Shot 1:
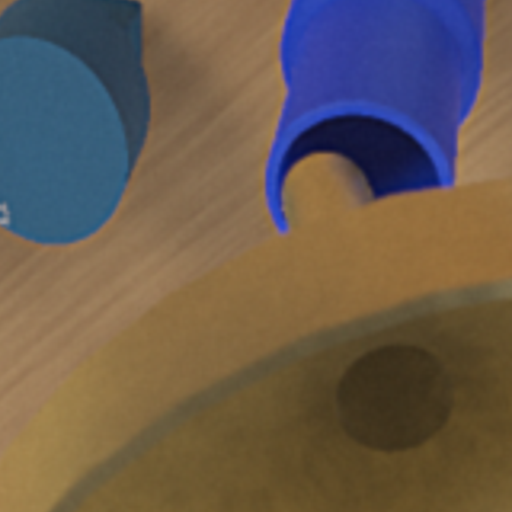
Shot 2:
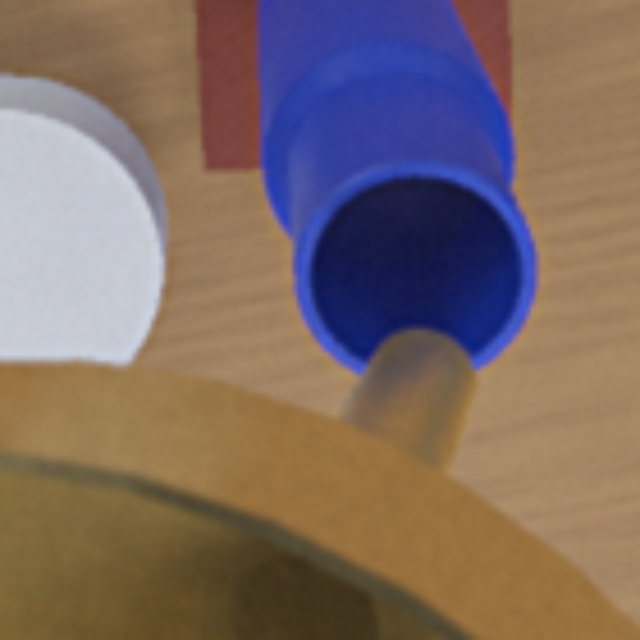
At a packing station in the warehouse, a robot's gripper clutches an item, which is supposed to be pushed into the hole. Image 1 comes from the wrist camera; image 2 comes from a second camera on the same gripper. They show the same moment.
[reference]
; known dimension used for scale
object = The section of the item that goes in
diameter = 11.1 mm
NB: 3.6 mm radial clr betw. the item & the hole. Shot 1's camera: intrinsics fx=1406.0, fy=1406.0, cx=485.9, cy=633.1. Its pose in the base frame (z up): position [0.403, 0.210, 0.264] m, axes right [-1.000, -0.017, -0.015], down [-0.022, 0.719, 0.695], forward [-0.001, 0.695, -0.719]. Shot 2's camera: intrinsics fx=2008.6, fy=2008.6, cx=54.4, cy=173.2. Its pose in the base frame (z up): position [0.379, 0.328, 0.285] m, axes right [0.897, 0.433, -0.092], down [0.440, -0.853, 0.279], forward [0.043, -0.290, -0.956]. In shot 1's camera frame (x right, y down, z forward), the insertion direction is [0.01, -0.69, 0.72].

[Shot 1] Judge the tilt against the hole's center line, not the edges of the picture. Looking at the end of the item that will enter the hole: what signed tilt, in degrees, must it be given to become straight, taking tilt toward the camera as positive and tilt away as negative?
9°
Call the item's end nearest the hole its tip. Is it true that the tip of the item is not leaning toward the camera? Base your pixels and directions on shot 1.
Yes
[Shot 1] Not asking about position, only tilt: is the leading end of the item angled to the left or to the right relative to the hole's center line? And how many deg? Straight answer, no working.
Left, 11°
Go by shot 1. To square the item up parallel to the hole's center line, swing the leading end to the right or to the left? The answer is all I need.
Right
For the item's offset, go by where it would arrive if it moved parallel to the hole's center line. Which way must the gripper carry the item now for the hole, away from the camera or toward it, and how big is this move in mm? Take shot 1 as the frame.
Away from the camera, 4 mm.
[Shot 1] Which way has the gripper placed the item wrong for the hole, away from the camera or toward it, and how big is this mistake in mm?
Toward the camera, 4 mm.
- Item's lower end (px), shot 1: (325, 196)
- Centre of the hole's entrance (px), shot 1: (359, 194)
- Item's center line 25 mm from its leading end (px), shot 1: (361, 299)
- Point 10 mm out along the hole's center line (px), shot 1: (351, 239)
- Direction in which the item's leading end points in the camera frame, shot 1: [-0.21, -0.60, 0.77]
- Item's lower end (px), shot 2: (422, 380)
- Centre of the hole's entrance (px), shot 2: (415, 276)
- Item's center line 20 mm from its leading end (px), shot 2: (376, 476)
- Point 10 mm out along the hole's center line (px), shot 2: (425, 316)
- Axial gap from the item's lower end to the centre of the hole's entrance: 0.010 m
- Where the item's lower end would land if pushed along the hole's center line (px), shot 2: (413, 336)
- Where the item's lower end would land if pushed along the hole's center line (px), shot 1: (334, 151)
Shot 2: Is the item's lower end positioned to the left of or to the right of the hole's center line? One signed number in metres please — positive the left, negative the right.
0.001
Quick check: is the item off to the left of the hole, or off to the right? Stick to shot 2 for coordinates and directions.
It's off to the left.
